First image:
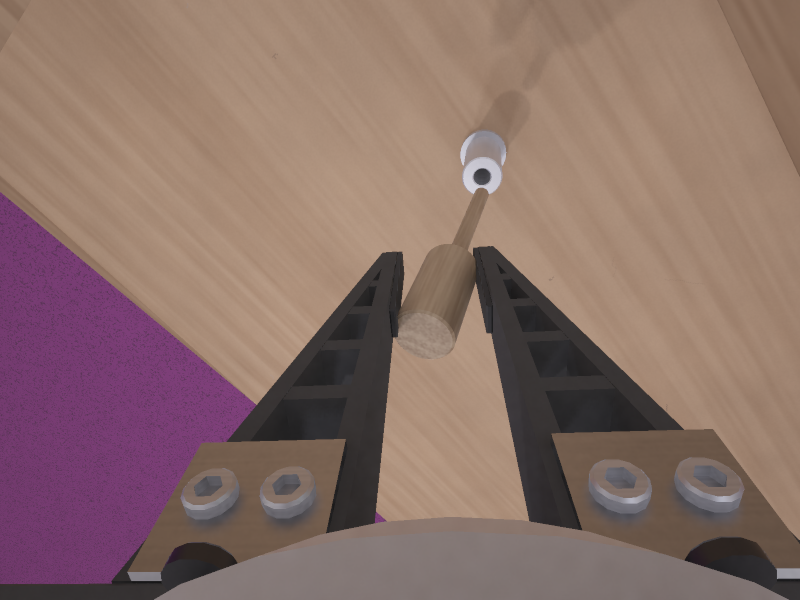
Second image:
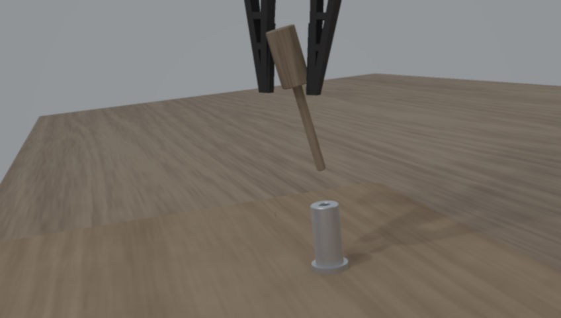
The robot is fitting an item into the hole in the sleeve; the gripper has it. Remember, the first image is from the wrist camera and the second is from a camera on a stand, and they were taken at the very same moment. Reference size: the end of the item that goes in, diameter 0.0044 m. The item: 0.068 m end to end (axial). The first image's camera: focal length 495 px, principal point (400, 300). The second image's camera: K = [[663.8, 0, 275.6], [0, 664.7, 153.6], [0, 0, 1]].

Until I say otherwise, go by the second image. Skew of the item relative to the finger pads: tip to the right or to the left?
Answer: Right

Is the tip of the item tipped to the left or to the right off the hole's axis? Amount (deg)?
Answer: Right, 11 degrees

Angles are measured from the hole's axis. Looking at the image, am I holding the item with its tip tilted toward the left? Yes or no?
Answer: No

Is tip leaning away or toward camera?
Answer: away
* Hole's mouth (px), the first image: (482, 177)
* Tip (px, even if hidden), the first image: (482, 193)
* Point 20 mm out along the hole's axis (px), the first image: (481, 197)
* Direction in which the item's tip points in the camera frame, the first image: [0.30, -0.60, 0.74]
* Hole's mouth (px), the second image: (324, 204)
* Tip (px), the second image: (321, 169)
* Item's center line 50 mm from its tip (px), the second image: (291, 67)
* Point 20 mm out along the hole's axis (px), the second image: (320, 162)
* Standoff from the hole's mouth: 16.6 mm
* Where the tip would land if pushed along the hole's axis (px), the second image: (324, 204)
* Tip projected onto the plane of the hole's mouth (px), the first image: (482, 176)
